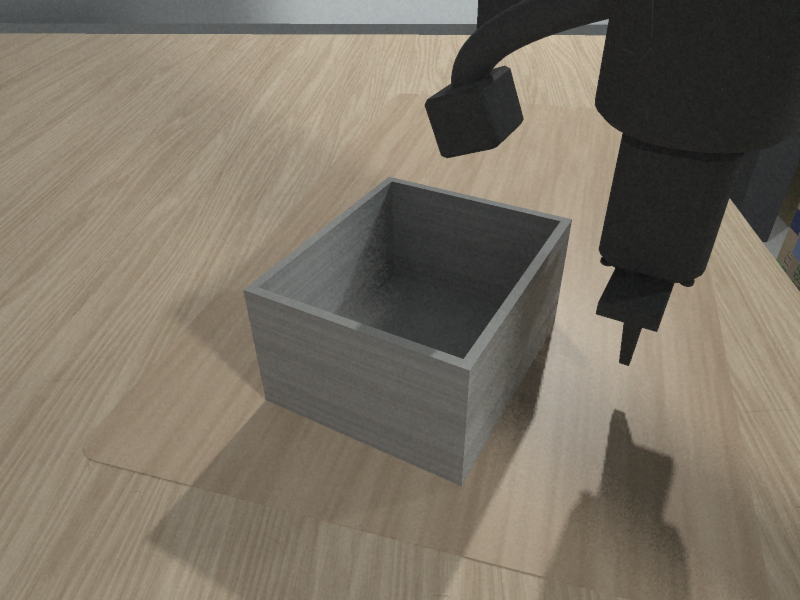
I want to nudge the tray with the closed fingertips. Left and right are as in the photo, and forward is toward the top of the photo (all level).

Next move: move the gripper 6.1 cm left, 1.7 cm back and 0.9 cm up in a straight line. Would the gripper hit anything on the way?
Yes
